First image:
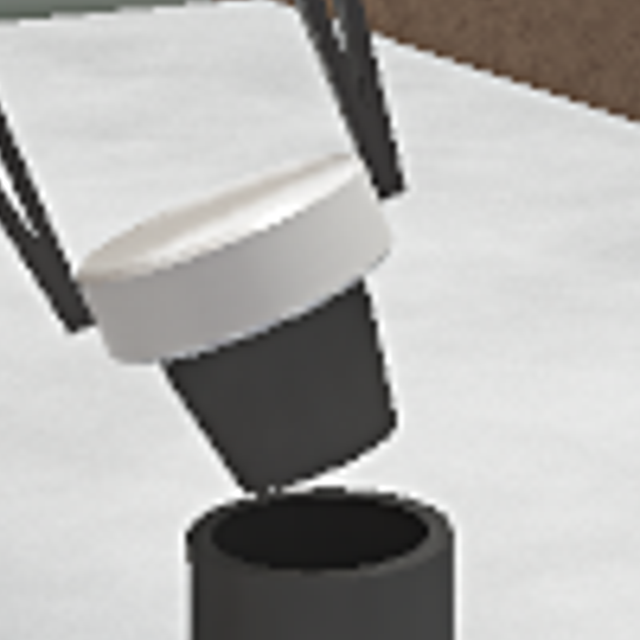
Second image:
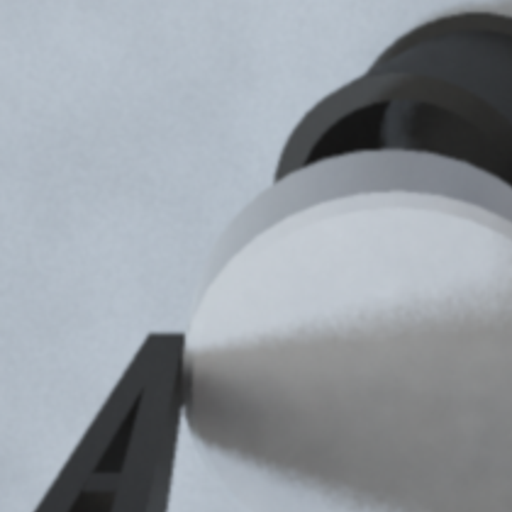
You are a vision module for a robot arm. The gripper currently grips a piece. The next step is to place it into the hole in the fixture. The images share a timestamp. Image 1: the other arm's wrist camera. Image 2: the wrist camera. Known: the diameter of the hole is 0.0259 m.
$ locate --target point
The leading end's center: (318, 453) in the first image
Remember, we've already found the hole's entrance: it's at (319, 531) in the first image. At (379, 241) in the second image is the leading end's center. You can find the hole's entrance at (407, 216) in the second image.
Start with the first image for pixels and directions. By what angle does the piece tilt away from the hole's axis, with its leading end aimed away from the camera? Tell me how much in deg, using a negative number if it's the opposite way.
-4
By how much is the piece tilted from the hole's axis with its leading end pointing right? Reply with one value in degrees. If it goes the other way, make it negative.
+21
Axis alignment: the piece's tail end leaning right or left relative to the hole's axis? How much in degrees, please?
21° left
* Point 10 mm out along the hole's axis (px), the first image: (318, 451)
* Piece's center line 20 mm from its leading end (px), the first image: (253, 299)
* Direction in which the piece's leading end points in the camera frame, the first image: [0.37, 0.90, 0.23]
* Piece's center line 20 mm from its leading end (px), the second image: (387, 331)
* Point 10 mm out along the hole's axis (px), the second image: (378, 242)
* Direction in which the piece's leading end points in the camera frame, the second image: [0.02, -0.35, 0.94]
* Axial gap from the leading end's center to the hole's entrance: 10 mm
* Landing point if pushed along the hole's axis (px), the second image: (407, 217)
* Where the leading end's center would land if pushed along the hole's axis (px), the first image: (319, 531)
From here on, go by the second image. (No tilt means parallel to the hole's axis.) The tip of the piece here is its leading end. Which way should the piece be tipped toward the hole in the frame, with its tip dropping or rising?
dropping
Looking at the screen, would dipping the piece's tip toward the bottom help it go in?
Yes
